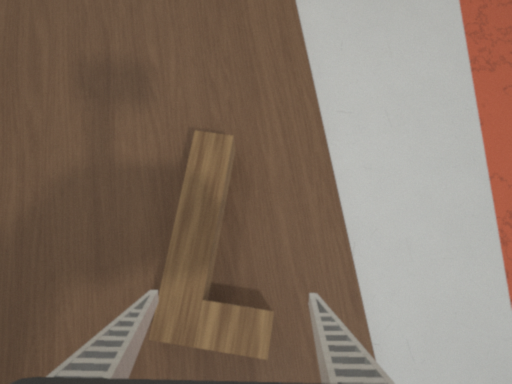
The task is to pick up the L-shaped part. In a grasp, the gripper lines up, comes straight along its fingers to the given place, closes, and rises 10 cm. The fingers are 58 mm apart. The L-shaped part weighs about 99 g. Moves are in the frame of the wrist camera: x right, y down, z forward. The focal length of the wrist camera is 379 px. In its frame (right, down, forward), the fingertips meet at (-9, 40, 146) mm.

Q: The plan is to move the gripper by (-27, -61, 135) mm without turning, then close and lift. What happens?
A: It's held firmly, and lifts cleanly.

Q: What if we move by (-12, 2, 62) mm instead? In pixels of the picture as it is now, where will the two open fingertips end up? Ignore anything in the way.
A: (165, 267) and (271, 269)

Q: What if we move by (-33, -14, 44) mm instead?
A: (114, 243) and (229, 245)

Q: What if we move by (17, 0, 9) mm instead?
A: (204, 289) and (346, 292)

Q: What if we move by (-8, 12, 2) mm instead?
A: (140, 324) and (288, 327)
